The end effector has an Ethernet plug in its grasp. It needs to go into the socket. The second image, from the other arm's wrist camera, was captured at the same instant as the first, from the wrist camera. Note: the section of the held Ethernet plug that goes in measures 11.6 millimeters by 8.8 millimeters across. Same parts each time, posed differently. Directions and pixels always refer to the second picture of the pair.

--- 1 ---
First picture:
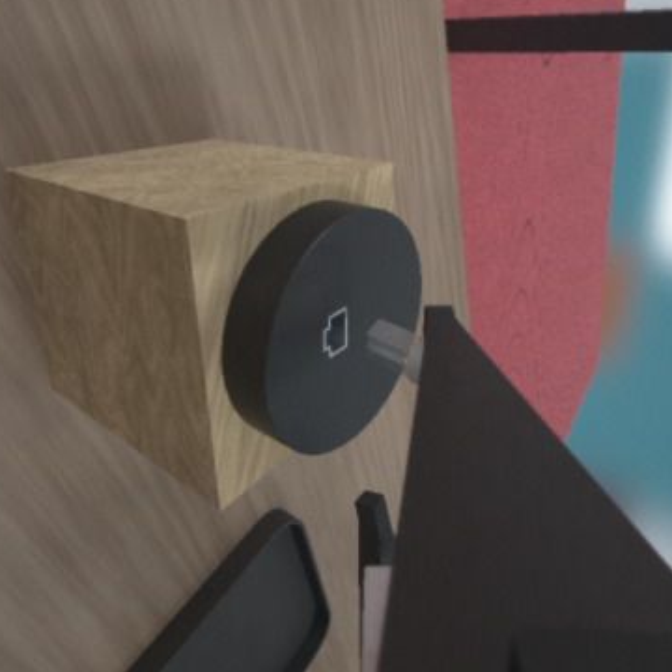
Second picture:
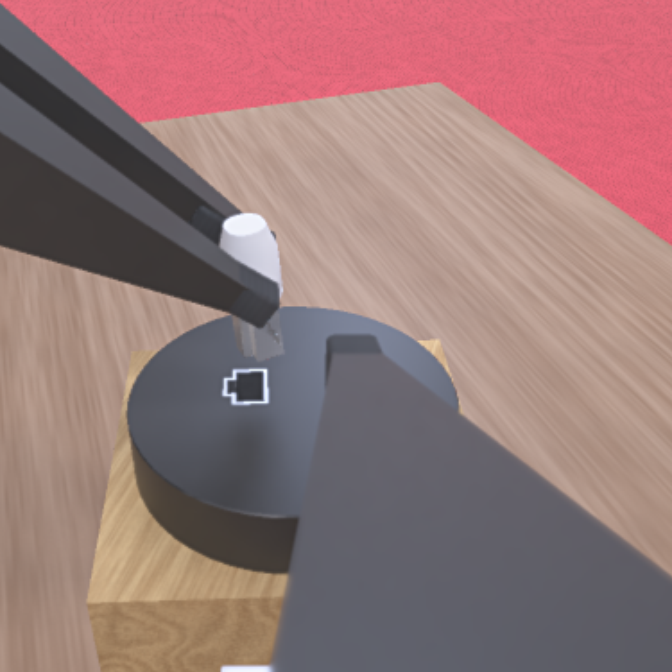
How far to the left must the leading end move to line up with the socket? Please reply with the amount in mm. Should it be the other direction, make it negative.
+3.4
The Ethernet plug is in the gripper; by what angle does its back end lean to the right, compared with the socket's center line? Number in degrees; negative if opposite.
-4.6
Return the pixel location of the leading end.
x=261, y=345
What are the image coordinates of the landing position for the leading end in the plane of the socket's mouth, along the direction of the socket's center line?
x=263, y=385
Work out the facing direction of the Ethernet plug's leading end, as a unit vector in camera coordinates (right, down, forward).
[0.12, 0.83, 0.55]

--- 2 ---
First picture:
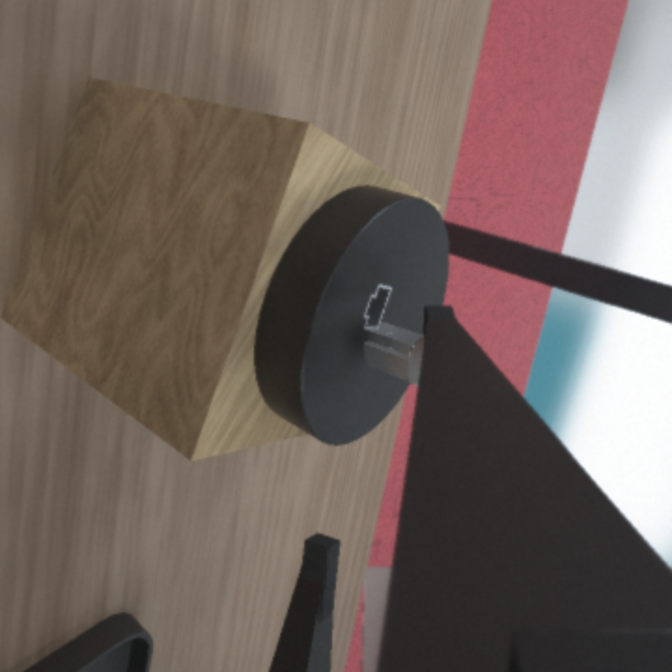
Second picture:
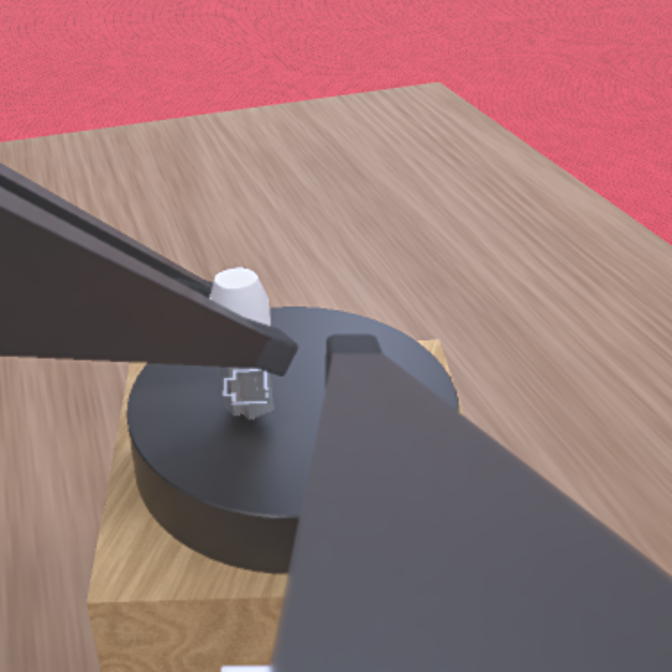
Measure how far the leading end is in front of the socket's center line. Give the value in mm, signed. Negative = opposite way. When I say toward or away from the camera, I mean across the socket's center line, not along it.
+10.1
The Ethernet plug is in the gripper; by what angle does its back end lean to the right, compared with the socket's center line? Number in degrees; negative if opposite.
-2.9
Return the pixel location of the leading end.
x=250, y=403
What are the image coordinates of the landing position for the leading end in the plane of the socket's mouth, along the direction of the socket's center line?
x=250, y=412
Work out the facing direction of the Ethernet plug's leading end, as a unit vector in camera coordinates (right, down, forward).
[0.10, 0.88, 0.47]
